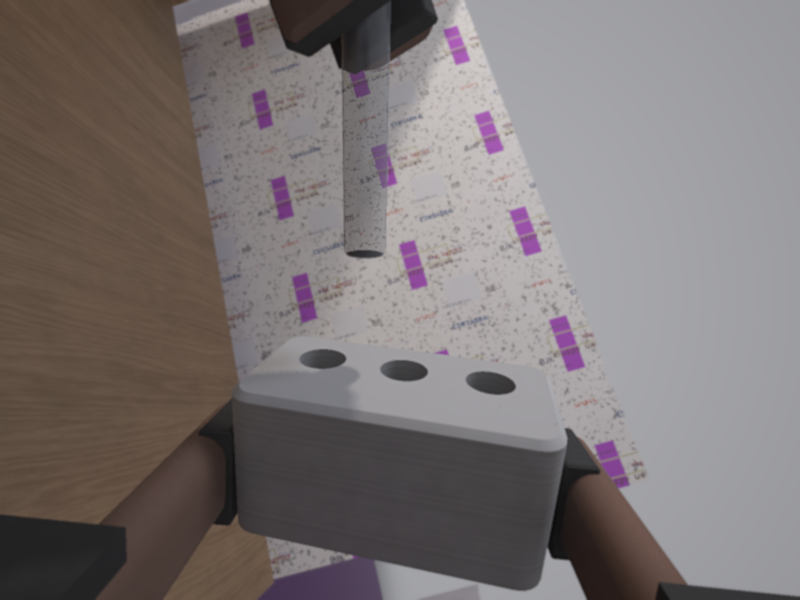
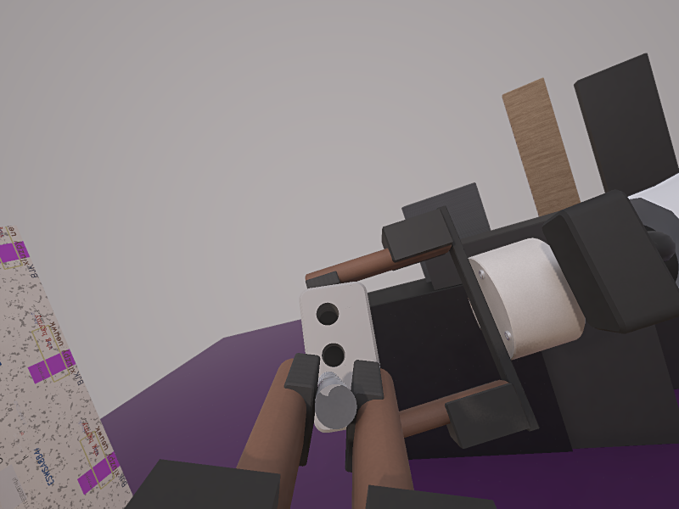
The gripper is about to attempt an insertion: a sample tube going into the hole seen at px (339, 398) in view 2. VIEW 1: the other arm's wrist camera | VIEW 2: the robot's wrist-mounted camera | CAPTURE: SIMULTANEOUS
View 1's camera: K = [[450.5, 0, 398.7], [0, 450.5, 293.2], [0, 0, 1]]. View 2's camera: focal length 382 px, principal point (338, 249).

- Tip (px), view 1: (364, 253)
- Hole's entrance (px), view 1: (322, 358)
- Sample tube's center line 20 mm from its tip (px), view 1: (365, 168)
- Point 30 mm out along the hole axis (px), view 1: (324, 242)
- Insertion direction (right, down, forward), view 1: [-0.06, 0.96, 0.28]
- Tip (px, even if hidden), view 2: (328, 383)
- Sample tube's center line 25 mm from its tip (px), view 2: (330, 388)
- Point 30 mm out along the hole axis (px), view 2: (340, 404)
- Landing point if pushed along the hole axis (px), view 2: (329, 380)
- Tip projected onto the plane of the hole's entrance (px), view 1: (360, 357)
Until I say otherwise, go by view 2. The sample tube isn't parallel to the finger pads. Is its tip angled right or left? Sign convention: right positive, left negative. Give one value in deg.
-2
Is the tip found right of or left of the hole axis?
Left
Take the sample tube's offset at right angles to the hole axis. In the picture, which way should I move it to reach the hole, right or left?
right
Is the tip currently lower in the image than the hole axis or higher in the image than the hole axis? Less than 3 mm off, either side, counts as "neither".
Higher
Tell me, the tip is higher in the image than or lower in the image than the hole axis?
Higher
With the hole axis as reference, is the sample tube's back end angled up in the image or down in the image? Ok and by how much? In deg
1 degree down
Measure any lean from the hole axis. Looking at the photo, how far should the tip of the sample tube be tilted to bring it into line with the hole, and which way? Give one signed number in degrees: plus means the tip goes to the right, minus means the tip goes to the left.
2°
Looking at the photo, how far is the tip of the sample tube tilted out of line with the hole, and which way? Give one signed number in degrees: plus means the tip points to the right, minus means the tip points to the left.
-2°
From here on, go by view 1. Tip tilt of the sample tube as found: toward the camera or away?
As found, the tip is tilted 2° away from the camera.
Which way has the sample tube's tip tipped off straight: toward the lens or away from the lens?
Away from the lens, by 2°.
